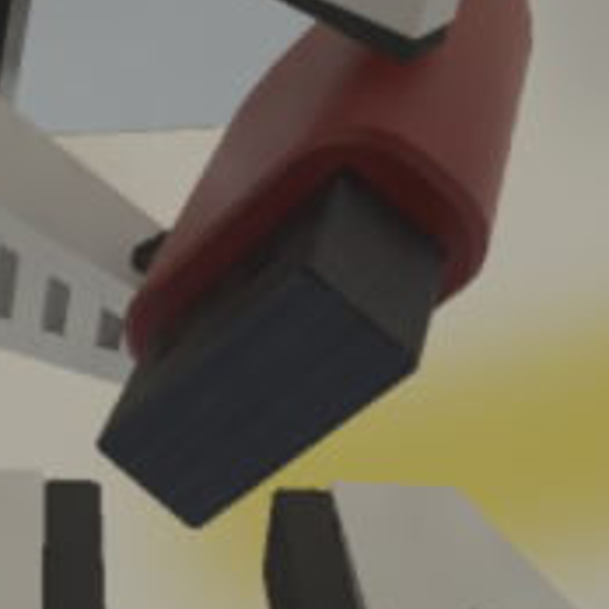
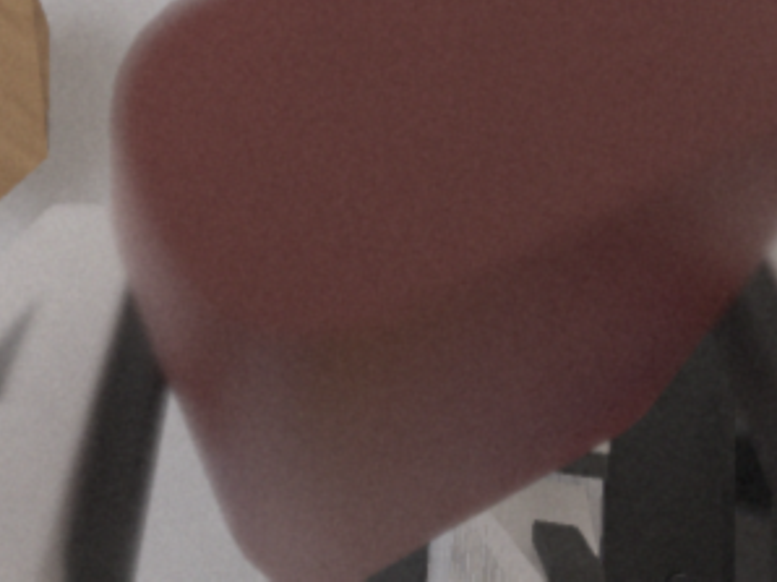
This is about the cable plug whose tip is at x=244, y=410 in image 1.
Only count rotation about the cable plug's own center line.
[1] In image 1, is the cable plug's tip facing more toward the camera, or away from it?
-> Toward

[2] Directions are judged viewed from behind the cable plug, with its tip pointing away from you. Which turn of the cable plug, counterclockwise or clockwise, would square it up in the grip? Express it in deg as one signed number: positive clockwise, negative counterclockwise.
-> +28

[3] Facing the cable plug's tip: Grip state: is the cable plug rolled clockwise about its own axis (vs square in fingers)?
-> Yes
